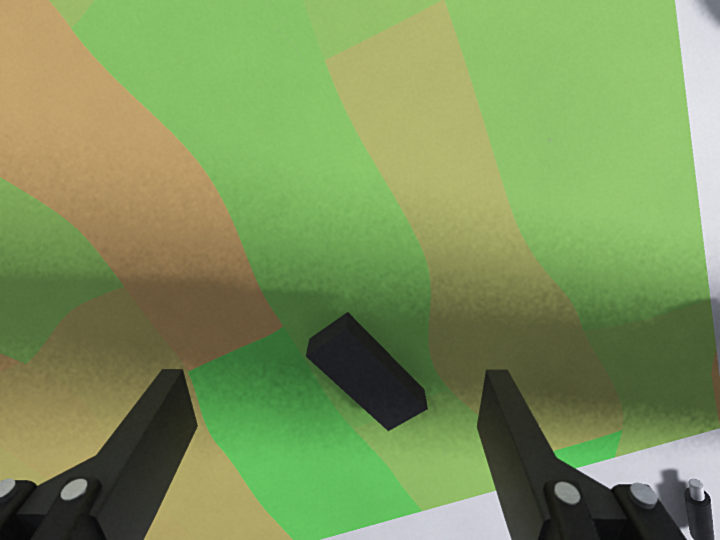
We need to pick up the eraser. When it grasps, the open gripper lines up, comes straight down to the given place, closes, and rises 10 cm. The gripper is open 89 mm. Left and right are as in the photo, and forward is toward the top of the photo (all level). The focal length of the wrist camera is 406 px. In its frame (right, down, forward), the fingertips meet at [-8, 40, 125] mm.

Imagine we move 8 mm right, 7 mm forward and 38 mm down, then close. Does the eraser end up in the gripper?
No.

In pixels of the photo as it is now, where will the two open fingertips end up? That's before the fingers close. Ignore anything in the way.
[245, 313] and [478, 312]

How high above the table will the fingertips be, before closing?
4 mm
